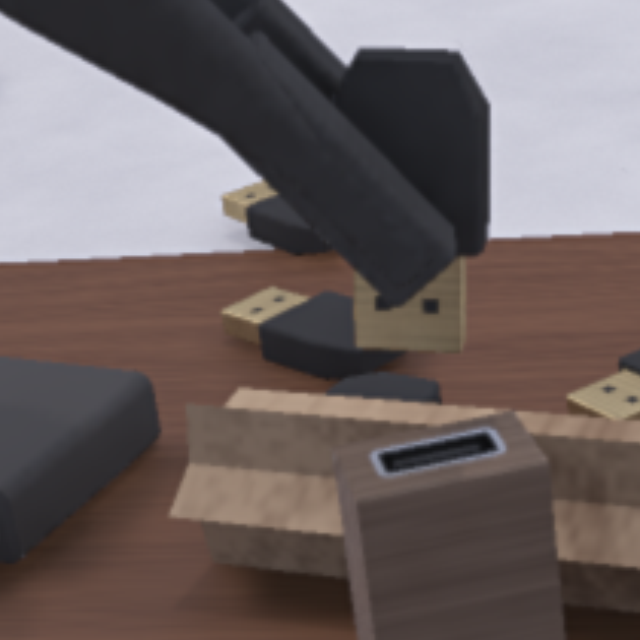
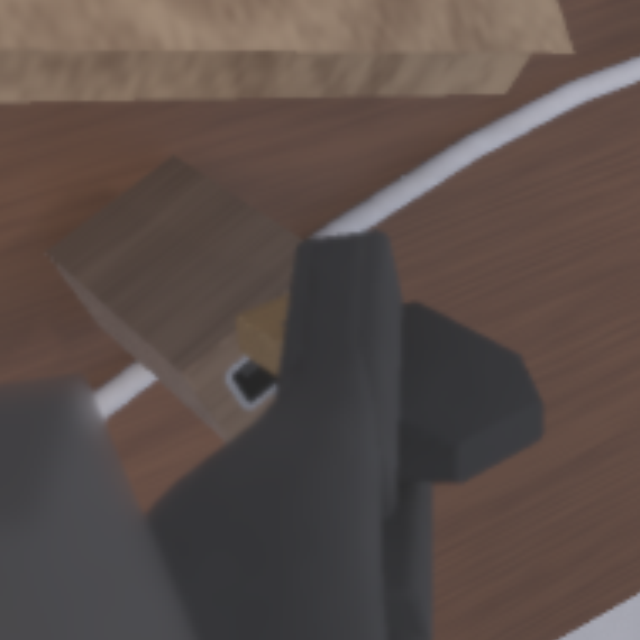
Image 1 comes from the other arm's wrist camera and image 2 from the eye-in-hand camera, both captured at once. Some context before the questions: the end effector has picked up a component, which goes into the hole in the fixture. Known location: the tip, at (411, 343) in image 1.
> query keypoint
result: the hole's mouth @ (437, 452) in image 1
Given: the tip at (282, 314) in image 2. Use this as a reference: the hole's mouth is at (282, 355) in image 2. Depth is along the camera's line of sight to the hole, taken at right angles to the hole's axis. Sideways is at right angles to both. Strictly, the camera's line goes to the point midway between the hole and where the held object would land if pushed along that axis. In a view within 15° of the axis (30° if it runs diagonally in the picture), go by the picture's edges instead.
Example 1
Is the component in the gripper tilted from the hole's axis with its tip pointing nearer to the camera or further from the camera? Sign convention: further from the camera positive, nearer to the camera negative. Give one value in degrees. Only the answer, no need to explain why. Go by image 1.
1
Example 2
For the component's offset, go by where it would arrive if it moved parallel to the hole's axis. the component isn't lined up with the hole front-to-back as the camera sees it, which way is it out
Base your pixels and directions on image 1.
back, away from the camera
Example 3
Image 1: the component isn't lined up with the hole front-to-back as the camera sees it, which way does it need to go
forward, toward the camera
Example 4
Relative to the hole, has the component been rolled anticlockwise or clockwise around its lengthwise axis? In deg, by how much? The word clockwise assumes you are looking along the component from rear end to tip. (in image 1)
22 degrees clockwise
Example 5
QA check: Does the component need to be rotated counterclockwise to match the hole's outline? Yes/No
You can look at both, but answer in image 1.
Yes
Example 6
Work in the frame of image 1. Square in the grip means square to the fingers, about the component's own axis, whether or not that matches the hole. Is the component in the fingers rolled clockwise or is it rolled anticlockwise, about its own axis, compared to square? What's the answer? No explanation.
Clockwise
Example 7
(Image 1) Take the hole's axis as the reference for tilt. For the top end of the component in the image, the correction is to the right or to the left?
left
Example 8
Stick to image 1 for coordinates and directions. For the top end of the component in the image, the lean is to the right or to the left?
right
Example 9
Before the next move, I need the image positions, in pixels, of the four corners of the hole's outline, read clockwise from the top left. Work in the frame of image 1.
(376, 453), (488, 431), (500, 451), (386, 474)
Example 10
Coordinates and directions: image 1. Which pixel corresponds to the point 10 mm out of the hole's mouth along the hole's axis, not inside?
(428, 369)
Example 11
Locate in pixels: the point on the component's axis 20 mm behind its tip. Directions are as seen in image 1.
(408, 174)
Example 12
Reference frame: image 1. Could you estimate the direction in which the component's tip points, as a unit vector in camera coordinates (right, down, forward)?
[0.01, 0.90, 0.43]
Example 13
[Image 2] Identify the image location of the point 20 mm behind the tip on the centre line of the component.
(405, 385)
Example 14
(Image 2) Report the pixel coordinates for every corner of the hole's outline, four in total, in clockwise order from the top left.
(229, 375), (314, 305), (332, 336), (249, 405)
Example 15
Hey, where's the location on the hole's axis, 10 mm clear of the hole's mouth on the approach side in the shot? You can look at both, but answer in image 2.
(328, 392)
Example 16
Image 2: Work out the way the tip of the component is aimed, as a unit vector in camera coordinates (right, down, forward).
[-0.66, -0.39, 0.64]
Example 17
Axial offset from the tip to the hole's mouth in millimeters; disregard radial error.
8 mm
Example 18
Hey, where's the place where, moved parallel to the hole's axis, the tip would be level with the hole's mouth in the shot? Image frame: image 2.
(243, 285)
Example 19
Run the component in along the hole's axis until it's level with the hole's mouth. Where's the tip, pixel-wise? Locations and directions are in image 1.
(418, 410)
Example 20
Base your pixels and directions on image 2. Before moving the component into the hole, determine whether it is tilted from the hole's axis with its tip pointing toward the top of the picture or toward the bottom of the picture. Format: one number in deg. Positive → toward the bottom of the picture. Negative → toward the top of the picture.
4
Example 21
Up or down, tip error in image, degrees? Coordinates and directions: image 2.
Down 4°
